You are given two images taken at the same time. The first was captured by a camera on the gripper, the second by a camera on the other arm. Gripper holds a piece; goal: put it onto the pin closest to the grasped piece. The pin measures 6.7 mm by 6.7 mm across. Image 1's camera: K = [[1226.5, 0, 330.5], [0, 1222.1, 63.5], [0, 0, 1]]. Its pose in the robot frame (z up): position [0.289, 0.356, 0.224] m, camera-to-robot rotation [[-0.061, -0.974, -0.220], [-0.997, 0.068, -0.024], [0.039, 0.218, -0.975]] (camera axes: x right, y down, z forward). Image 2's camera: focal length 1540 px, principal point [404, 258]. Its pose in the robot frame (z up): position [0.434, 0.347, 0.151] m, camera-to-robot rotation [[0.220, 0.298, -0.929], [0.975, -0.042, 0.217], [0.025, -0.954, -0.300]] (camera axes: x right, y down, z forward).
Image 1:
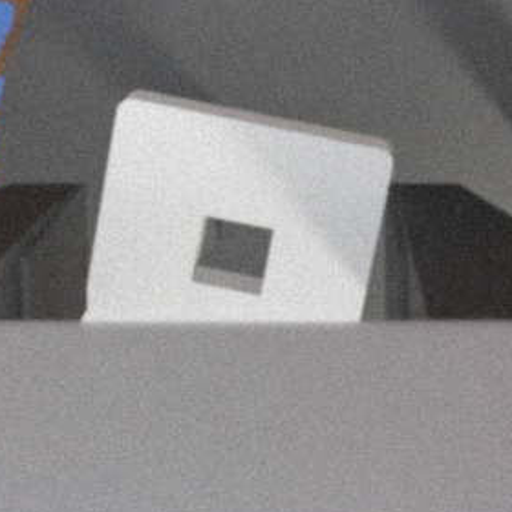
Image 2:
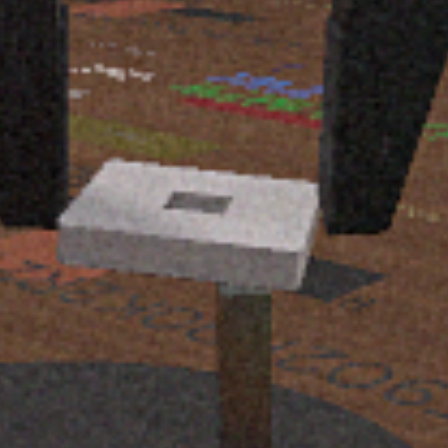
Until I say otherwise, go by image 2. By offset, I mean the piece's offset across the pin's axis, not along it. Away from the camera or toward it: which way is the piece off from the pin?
toward
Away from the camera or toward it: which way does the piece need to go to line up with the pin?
away
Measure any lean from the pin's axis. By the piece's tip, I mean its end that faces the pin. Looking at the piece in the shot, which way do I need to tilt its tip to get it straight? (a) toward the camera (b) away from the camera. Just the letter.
a
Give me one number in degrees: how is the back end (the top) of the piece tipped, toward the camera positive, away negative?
+2°
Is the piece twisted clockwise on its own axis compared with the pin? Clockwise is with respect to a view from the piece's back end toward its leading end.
Yes
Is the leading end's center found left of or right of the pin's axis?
Left
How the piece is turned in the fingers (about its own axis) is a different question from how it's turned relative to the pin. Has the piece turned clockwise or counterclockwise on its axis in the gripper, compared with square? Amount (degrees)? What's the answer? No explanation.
Clockwise, 11 degrees
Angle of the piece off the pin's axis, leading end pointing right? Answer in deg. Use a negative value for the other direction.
-5
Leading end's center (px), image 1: [237, 240]
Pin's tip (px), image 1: [187, 227]
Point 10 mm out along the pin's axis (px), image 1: [181, 258]
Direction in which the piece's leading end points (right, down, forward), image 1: [0.04, -0.18, 0.98]
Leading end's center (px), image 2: [196, 240]
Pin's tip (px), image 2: [243, 286]
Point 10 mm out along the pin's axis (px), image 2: [242, 216]
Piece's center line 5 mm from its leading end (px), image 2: [198, 205]
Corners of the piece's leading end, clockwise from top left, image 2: [107, 195], [319, 220], [298, 292], [53, 264]
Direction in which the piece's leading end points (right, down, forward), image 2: [-0.11, 0.94, 0.32]
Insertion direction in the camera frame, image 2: [-0.03, 0.95, 0.30]
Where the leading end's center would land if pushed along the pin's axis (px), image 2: [196, 290]
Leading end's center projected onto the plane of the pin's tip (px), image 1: [239, 219]
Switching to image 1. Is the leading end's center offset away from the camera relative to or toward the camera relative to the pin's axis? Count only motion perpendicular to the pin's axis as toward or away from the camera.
Toward
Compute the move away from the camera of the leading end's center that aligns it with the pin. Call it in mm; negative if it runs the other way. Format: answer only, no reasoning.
+1.9
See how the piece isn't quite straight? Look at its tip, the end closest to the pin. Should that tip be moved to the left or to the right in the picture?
Left
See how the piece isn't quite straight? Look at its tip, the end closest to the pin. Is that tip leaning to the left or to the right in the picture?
Right
